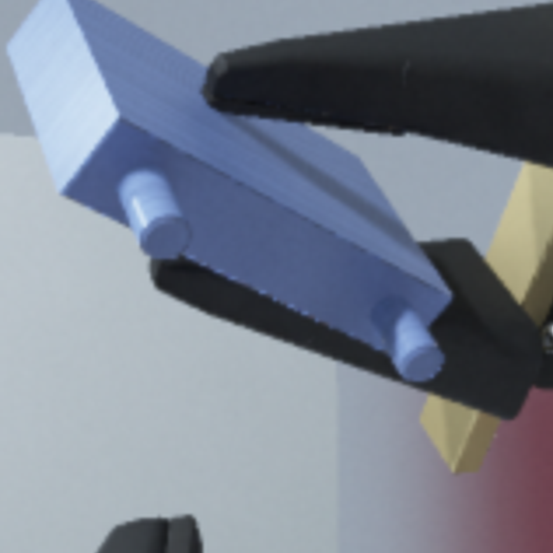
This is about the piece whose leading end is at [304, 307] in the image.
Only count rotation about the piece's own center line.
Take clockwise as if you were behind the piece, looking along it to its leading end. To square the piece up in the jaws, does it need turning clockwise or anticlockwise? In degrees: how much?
21 deg clockwise

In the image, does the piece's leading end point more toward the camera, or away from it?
toward
